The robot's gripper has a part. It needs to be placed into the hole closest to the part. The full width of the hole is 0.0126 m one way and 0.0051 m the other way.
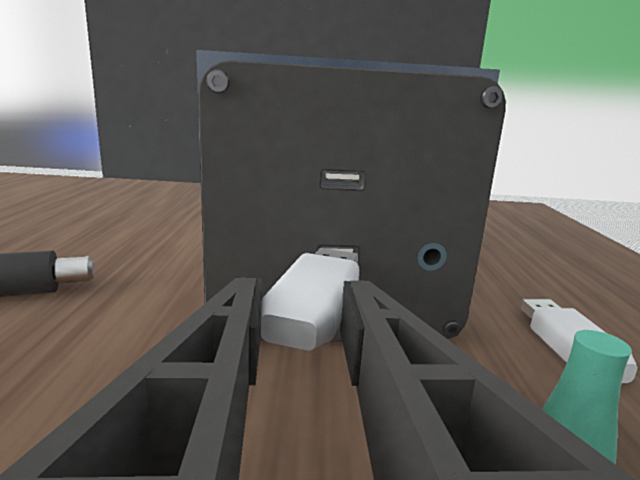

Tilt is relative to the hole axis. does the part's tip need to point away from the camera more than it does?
no
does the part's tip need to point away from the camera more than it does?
no
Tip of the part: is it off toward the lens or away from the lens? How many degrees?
Away from the lens, 6.2°
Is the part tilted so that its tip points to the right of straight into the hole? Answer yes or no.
yes
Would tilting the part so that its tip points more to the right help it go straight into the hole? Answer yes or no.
no
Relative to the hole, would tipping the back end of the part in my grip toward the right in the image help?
Yes
